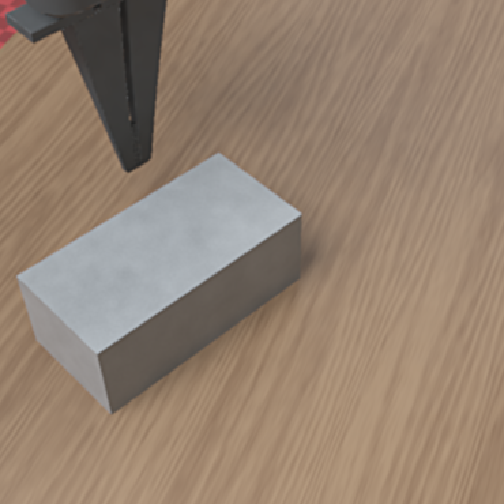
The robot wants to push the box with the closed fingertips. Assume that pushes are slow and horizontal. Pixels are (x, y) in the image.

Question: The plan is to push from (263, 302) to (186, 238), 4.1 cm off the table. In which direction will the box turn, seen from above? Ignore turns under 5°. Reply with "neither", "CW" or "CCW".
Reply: CCW
